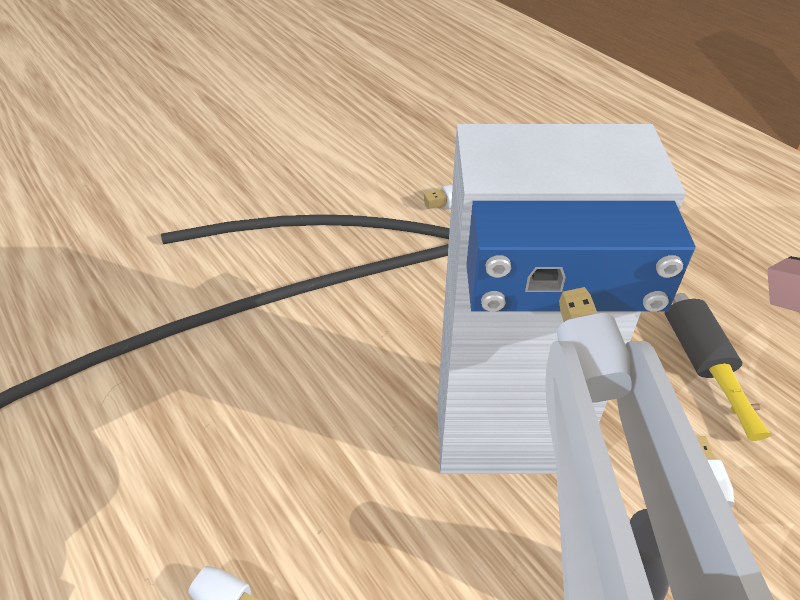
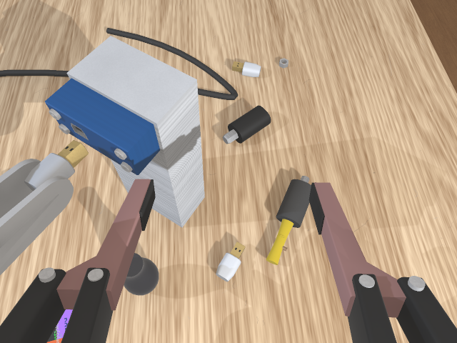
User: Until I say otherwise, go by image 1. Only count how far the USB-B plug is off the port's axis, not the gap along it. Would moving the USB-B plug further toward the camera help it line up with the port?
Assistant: Yes
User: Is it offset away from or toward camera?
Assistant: Away
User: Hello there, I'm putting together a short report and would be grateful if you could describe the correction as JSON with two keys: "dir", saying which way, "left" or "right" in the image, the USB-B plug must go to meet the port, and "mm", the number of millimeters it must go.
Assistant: {"dir": "left", "mm": 5.9}
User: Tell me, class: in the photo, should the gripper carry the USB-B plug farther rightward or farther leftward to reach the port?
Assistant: It should carry it farther leftward.
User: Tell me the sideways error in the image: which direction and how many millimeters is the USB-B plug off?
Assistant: Right, 5.9 mm
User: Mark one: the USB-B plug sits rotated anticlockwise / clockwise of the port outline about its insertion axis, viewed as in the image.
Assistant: anticlockwise
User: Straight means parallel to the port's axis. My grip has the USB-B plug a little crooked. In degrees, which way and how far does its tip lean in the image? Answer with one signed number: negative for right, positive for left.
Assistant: 4°
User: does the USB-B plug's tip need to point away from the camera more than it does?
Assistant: no
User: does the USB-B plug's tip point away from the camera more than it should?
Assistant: yes
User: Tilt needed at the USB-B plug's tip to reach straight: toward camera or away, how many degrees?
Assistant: Toward, 5°
